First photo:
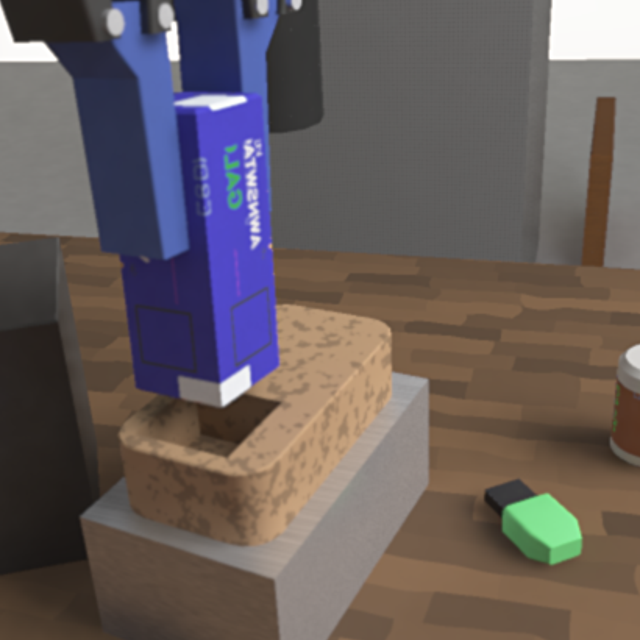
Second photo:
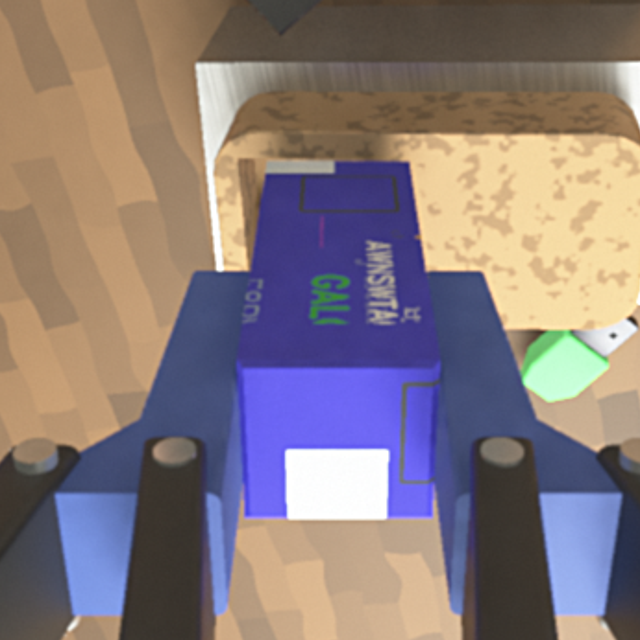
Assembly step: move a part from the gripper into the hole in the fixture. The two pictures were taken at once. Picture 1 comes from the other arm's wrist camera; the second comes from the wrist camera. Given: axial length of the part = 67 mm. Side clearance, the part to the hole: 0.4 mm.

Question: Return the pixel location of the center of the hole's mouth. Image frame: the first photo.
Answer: [209, 417]

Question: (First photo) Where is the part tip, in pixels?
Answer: [209, 380]

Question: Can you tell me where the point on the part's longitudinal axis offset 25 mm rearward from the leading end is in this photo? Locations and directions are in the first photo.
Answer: [199, 282]

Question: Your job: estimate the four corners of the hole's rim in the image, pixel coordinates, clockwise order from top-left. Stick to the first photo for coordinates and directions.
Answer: [133, 433], [193, 382], [282, 402], [227, 458]

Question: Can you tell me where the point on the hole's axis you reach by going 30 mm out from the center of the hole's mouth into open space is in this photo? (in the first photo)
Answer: [195, 305]

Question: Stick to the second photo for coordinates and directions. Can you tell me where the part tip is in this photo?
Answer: [338, 222]

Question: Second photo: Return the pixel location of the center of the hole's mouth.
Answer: [310, 221]

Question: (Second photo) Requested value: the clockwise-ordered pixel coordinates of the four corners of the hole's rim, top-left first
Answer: [237, 158], [377, 159], [380, 280], [248, 278]

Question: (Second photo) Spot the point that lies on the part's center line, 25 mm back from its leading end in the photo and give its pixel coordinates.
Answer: [338, 288]

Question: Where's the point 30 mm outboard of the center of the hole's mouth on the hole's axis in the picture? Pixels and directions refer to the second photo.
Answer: [289, 305]

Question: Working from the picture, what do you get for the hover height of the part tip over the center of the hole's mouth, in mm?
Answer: 6.5 mm

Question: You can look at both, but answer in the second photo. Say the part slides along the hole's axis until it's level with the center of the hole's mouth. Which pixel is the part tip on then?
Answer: [341, 206]

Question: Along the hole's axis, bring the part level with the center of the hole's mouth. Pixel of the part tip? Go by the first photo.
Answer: [211, 402]

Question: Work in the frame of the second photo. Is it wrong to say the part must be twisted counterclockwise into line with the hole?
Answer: No

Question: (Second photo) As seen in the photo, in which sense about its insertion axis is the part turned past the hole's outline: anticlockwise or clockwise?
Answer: clockwise

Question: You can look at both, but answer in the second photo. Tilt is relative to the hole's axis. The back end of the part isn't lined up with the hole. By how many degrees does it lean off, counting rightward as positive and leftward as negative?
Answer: +5°

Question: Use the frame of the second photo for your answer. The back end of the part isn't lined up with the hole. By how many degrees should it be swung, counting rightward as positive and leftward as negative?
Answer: -5°

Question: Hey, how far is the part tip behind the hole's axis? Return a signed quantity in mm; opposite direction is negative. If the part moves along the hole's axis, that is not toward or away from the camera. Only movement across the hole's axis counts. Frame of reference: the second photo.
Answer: -4.5

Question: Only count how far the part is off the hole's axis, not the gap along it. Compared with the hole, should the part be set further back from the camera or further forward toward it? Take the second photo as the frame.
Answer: Further back

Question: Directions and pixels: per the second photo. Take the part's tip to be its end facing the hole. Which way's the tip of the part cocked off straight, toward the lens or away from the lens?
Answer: Away

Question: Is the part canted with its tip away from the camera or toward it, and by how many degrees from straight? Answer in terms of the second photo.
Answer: Tip away from the camera, 4°
